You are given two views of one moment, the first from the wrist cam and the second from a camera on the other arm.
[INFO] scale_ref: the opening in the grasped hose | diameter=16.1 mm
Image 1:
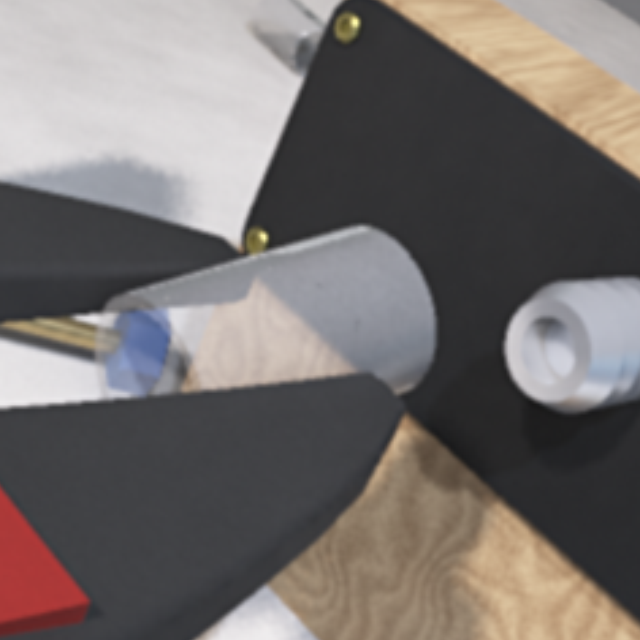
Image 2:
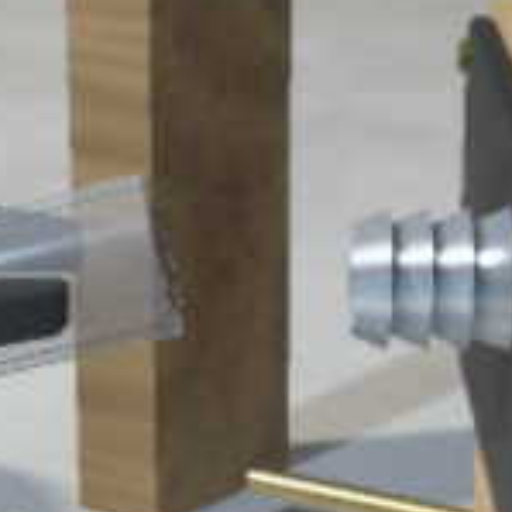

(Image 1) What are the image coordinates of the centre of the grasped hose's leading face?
(376, 310)
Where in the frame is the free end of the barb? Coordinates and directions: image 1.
(547, 350)
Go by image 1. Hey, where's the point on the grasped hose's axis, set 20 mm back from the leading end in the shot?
(231, 359)
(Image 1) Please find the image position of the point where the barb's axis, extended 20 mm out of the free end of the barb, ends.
(440, 365)
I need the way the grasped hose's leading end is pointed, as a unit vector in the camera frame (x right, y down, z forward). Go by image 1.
[0.72, -0.23, 0.66]
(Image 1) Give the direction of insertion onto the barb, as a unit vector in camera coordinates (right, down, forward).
[0.66, -0.03, 0.75]
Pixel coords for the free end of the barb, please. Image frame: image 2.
(350, 280)
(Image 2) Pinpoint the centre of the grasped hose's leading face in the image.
(163, 253)
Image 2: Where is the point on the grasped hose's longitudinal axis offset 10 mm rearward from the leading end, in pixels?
(79, 273)
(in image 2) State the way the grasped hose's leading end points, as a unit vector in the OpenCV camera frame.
[0.97, -0.22, -0.12]
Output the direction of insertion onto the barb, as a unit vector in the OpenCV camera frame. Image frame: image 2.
[1.00, 0.00, -0.05]
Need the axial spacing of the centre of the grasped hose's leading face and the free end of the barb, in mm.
20.9
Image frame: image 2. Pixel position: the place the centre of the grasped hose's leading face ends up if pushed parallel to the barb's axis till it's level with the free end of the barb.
(347, 252)
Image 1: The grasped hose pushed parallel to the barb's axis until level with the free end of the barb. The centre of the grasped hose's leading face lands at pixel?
(491, 300)
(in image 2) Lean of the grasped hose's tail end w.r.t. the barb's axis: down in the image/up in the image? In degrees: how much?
13 deg down
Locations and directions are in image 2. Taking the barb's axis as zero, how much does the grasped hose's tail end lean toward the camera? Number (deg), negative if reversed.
-3
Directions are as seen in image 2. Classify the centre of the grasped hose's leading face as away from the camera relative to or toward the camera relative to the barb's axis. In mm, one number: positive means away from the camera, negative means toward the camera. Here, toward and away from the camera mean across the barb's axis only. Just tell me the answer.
9.5
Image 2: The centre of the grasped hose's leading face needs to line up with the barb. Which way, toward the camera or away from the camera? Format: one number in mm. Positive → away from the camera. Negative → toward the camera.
-9.5
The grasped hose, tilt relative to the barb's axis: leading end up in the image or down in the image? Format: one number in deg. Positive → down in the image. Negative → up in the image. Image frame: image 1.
-11
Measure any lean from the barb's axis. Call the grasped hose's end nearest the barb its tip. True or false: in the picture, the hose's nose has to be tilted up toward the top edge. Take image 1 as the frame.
False
